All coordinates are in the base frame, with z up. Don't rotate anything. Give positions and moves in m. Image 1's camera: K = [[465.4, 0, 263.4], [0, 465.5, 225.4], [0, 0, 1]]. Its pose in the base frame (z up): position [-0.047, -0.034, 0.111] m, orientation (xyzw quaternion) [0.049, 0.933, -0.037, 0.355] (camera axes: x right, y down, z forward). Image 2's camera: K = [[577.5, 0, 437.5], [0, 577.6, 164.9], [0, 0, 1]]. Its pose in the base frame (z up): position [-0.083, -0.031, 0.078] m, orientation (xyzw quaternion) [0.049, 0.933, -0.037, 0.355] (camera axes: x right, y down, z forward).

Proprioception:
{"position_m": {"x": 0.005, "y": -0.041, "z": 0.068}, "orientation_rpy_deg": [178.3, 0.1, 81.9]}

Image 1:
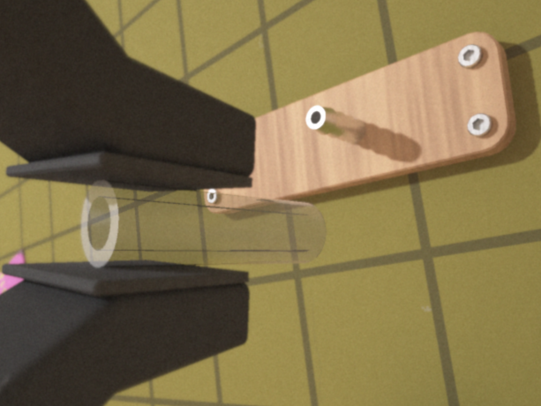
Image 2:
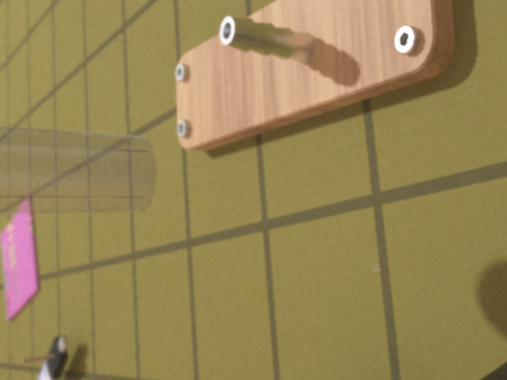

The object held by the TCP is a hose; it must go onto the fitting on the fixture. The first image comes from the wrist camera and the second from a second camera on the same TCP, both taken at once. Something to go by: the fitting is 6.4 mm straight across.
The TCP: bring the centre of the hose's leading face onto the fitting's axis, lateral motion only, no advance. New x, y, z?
{"x": 0.012, "y": -0.068, "z": 0.068}

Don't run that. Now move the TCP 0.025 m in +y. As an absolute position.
{"x": 0.005, "y": -0.016, "z": 0.068}
